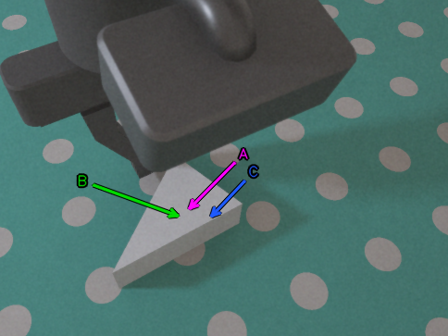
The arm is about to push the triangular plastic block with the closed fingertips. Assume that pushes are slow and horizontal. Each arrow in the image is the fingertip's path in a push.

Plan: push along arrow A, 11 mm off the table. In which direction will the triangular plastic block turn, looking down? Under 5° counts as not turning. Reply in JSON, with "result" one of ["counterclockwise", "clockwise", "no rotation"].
{"result": "no rotation"}
